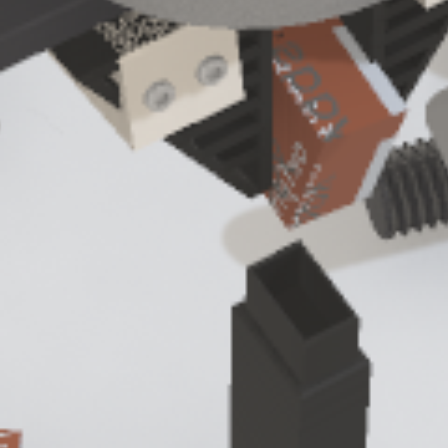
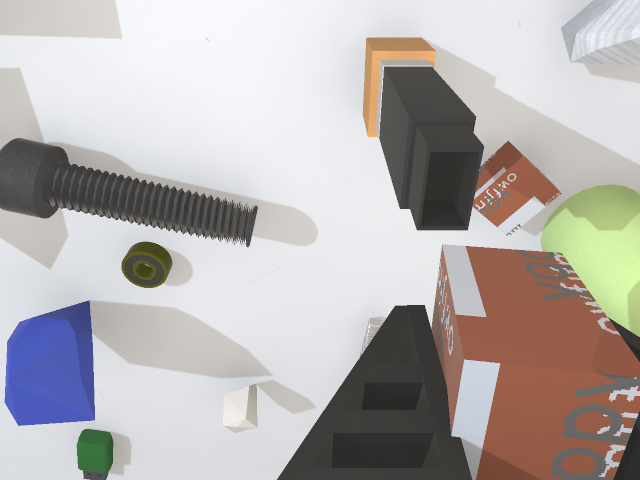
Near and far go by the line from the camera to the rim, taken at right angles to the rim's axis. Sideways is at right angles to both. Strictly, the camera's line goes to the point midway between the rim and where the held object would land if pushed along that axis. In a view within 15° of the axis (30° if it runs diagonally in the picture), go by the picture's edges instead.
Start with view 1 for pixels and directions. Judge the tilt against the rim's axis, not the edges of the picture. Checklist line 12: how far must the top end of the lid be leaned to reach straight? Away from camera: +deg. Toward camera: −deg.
2°
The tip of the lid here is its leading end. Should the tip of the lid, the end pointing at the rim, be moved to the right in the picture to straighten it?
Yes
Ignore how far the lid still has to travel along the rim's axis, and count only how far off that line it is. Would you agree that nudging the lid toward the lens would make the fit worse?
No
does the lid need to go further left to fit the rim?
no
